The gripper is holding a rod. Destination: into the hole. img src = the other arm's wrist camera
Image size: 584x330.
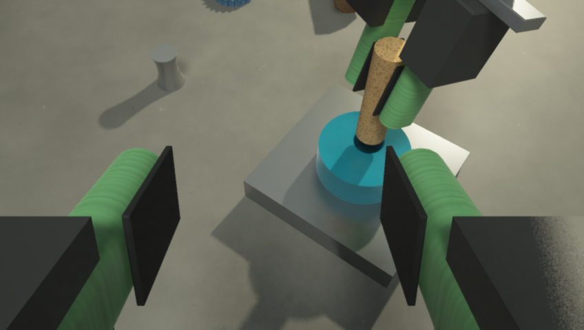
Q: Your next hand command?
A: It's lined up and straight, so guide it straight in.
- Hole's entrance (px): (368,140)
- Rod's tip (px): (370,132)
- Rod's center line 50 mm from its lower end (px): (386,74)
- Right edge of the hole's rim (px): (383,144)
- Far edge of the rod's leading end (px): (373,121)
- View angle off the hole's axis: 39 degrees
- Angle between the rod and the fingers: 14 degrees
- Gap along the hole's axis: 8 mm
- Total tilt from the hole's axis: 0 degrees
